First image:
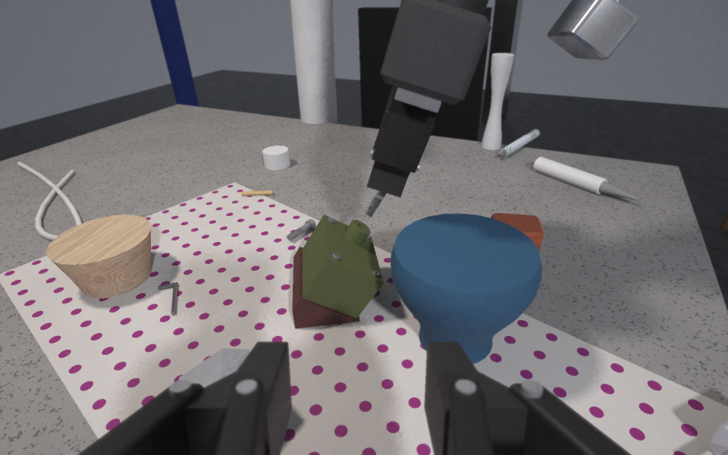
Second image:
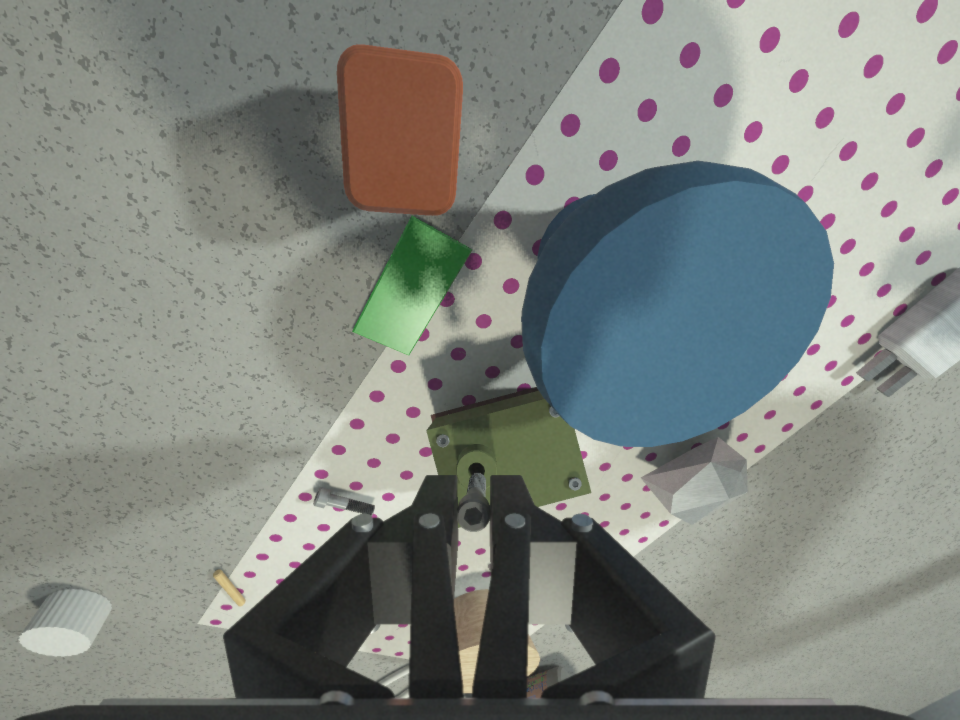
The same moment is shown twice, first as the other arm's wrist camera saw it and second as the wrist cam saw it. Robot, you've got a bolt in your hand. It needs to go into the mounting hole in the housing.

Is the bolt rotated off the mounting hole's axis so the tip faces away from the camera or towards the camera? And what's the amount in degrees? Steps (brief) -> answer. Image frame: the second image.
Tip at [477, 481]
20 mm back along its center line: [474, 502]
If it were straight, that would be at [476, 501]
The difference has a component of 2.0 px away from the camera
At about 3.36 px/mm, that's 2.0 / 3.36 = 0.6 mm
Its rear end leans asin(0.6 / 20) = 2° that way, so its tip points towards the camera
=> 2 degrees towards

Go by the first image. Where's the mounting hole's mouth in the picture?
[361, 226]

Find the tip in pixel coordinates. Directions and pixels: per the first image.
[368, 214]

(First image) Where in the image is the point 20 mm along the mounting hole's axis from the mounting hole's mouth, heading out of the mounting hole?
[376, 203]

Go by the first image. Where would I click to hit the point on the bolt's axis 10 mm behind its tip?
[375, 202]

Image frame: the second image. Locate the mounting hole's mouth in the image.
[476, 470]

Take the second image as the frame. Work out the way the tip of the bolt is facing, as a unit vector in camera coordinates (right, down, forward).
[0.04, -0.04, 1.00]

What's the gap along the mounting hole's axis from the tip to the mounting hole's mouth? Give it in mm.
10.0 mm

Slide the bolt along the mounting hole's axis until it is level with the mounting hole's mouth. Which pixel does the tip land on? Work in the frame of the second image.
[478, 473]

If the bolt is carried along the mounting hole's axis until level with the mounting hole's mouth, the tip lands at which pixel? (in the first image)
[360, 226]

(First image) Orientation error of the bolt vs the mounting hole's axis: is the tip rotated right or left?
Right
